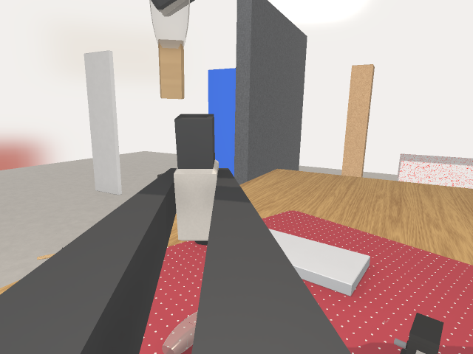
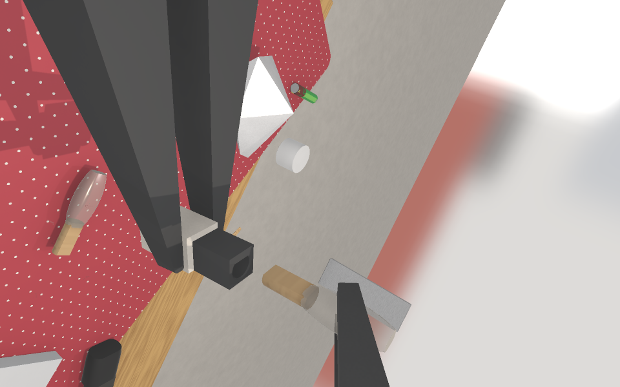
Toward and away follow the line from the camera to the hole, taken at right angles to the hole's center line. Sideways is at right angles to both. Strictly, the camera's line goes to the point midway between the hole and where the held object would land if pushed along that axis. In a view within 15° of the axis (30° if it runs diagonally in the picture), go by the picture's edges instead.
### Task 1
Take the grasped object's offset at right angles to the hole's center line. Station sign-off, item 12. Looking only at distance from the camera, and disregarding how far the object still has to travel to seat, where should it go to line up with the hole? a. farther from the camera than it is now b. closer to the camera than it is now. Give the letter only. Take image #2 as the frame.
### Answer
b
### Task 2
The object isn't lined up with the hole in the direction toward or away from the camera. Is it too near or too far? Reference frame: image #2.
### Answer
Too far
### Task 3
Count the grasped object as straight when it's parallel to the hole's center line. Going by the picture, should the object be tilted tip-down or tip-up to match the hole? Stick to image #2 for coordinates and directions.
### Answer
tip-down
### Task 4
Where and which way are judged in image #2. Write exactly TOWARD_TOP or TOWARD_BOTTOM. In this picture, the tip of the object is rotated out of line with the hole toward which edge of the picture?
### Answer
TOWARD_TOP
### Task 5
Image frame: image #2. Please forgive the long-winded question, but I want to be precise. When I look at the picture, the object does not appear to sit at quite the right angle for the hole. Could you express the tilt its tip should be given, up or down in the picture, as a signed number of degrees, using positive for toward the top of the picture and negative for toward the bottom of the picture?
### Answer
-2.2°
